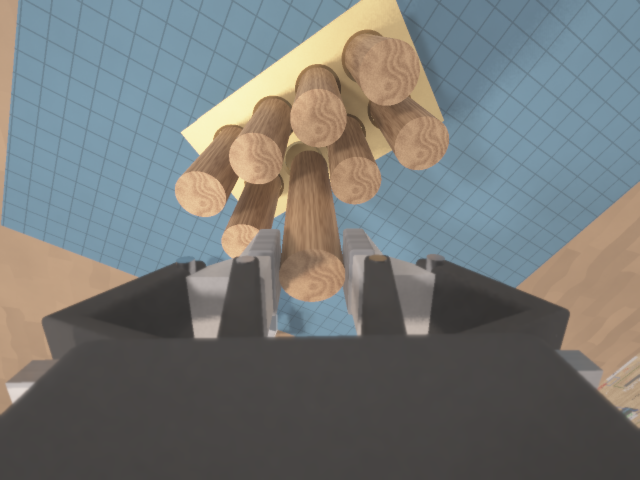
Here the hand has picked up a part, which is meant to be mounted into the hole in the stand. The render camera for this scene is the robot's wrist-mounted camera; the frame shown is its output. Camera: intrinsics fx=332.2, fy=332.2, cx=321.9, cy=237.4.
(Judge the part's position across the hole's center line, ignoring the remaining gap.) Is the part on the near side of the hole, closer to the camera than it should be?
Yes
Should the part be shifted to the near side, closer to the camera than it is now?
No
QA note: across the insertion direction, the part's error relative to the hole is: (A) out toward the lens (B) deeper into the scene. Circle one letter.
A
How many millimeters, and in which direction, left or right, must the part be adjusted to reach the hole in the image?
4 mm, left
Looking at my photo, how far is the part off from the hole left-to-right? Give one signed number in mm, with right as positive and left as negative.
+4 mm
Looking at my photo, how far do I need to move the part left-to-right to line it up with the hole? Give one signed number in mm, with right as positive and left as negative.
-4 mm
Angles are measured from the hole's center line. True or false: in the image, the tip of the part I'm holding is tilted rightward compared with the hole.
False
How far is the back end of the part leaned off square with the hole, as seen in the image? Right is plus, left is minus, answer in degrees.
1.6°
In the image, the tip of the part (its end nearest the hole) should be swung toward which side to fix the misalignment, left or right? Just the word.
right
